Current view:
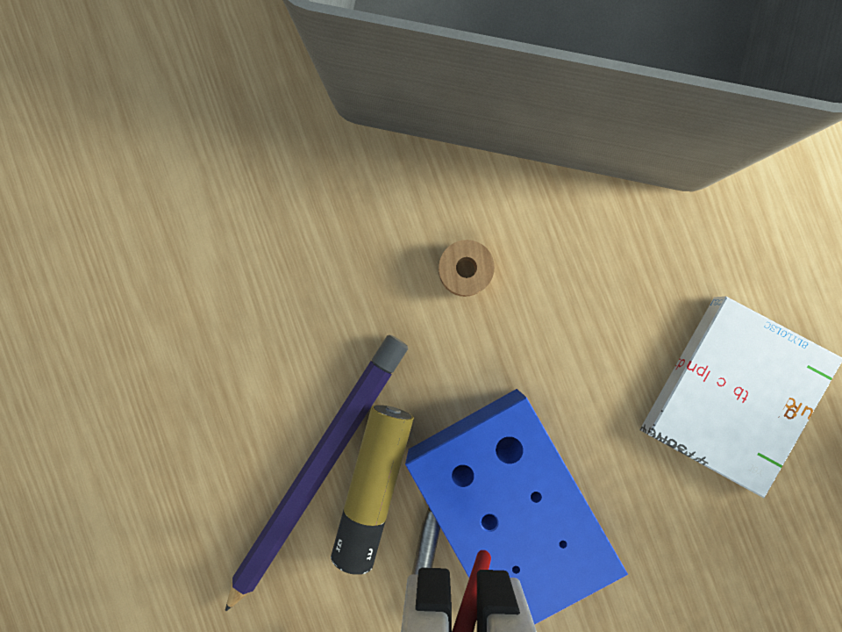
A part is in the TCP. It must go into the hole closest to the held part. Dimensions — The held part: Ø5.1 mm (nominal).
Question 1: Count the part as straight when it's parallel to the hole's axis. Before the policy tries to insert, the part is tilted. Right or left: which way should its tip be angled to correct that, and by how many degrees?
Left, 11 degrees
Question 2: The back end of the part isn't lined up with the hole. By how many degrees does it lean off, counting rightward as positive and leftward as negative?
-11°
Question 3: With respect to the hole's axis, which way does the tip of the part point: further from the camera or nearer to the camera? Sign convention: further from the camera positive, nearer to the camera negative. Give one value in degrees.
10
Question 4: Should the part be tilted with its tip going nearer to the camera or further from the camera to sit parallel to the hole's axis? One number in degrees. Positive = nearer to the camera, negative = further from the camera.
10
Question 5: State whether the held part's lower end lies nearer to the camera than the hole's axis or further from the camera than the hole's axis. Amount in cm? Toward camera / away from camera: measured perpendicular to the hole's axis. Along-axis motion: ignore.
Further, 0.5 cm
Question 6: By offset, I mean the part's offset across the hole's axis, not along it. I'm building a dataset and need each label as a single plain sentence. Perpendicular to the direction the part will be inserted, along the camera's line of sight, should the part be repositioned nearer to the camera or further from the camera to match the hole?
It should be repositioned nearer to the camera.
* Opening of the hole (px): [489, 522]
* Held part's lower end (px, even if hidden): [484, 556]
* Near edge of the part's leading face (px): [482, 550]
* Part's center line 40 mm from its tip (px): [466, 619]
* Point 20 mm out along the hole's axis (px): [496, 550]
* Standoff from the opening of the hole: 1.4 cm
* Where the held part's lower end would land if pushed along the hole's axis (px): [480, 536]
